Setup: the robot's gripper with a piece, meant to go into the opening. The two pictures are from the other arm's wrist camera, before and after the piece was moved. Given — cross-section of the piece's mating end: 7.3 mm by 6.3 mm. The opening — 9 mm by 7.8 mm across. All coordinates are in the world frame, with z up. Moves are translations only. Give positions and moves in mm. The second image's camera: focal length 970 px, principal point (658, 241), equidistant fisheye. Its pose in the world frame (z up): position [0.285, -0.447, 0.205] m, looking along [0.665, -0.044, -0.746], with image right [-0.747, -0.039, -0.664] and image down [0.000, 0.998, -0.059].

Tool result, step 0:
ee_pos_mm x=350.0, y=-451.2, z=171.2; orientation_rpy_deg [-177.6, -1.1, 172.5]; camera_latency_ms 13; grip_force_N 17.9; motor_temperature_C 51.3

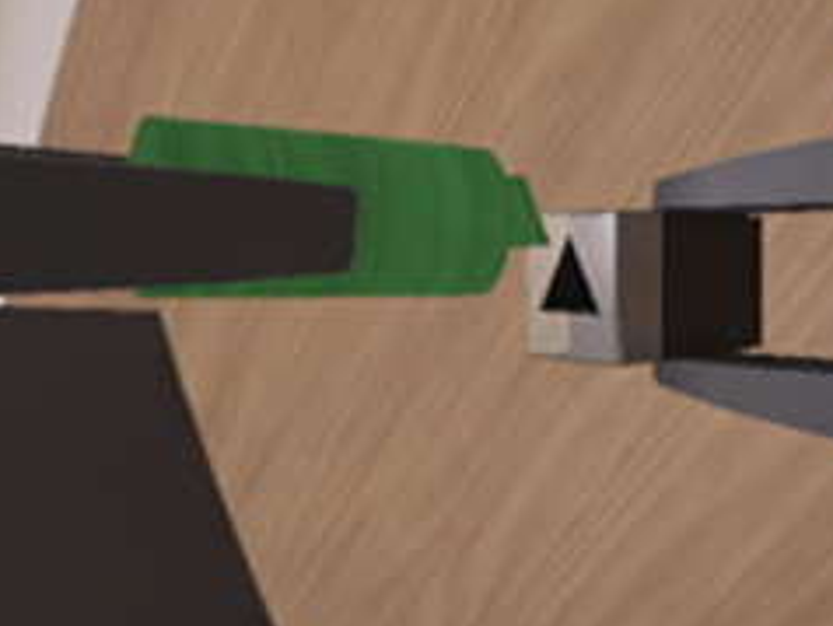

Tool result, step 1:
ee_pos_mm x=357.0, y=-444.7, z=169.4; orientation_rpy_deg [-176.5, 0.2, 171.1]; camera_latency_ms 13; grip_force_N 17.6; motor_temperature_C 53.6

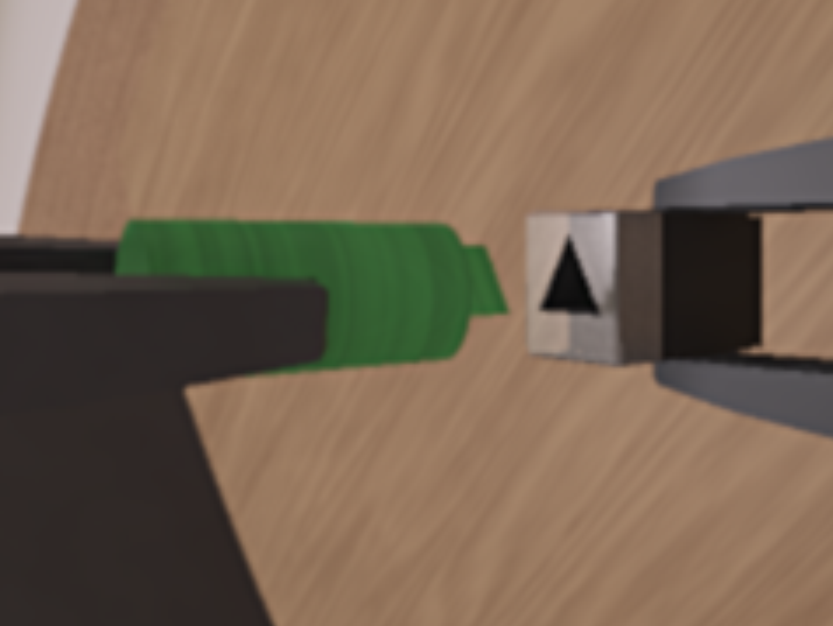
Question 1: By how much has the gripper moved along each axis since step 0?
x=7.0, y=6.5, z=-1.8
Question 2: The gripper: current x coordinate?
357.0 mm
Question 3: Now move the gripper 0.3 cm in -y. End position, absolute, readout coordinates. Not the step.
x=357.0, y=-447.7, z=169.4
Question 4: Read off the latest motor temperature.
53.6 C
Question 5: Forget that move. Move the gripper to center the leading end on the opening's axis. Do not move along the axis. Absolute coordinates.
x=357.0, y=-444.7, z=169.4
